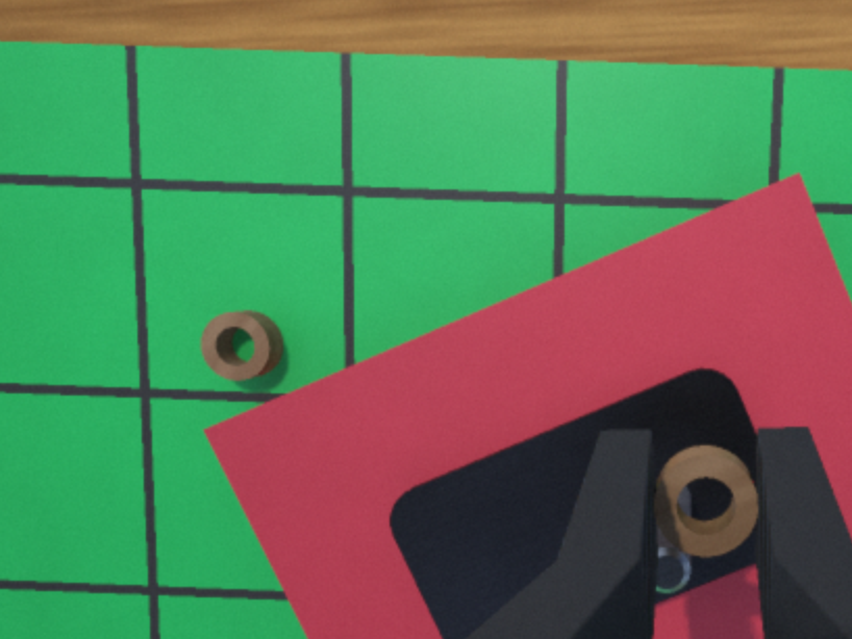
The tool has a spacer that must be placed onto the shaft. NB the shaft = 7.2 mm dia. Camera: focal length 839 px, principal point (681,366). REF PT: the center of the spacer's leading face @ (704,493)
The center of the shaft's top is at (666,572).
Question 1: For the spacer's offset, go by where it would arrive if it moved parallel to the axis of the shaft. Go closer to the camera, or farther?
Farther.

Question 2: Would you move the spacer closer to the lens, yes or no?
No

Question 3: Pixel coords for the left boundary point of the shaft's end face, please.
(649,572)

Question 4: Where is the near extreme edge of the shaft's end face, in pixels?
(666,555)

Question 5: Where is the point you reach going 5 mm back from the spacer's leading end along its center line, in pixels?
(705,503)

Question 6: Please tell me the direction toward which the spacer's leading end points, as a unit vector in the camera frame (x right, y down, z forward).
[0.00, -0.12, 0.99]

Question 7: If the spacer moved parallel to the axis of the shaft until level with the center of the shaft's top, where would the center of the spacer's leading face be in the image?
(704,489)
